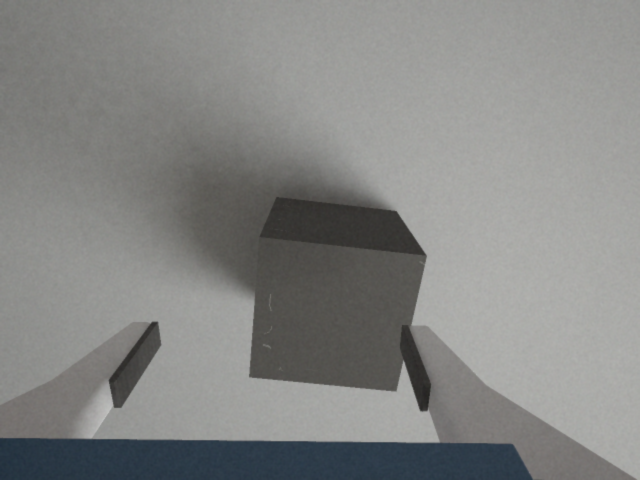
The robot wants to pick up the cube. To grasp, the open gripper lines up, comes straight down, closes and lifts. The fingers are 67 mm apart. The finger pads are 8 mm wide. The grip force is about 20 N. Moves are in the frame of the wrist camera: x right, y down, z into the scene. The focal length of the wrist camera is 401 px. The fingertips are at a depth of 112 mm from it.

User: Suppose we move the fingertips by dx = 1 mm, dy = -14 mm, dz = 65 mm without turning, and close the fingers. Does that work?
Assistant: No

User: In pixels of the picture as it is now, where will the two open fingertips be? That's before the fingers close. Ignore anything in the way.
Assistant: [220, 267] and [372, 270]

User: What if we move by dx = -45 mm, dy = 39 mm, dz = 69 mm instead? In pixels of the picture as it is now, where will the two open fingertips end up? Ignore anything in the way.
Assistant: [121, 383] and [269, 385]

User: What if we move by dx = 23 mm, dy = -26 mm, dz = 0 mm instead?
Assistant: [242, 238] and [481, 242]
